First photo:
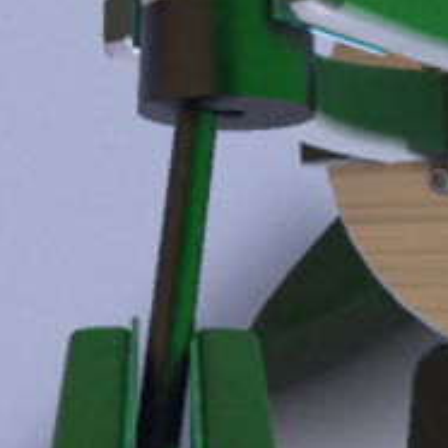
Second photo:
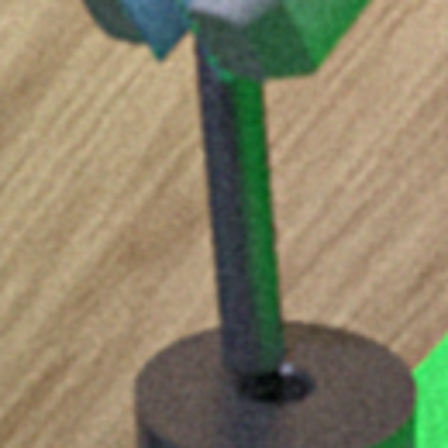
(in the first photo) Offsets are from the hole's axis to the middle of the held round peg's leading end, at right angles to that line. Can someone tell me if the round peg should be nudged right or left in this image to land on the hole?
It should be nudged right.

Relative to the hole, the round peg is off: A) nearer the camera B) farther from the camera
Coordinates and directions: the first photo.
A

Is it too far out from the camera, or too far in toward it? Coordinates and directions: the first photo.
Too far in toward the camera, 1.2 mm.

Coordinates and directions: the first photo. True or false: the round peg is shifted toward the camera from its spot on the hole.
True

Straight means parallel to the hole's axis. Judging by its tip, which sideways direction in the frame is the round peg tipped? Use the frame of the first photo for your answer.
Right
